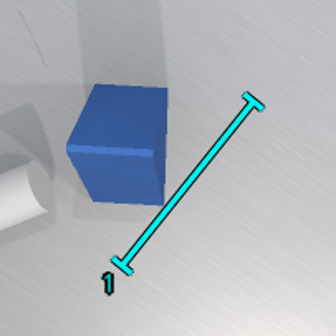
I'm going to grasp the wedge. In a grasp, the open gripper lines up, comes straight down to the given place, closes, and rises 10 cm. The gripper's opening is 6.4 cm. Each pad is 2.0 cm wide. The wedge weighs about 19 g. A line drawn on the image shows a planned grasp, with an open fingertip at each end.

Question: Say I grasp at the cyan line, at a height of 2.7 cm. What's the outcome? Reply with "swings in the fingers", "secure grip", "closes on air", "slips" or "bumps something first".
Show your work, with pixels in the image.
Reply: Open fingertips: (122, 265) and (253, 101)
Way in: clear.
The fingers overlap it by 0.4 cm from their tips.
They meet a corner or a slope.
That's too steep for friction to hold.
Answer: slips
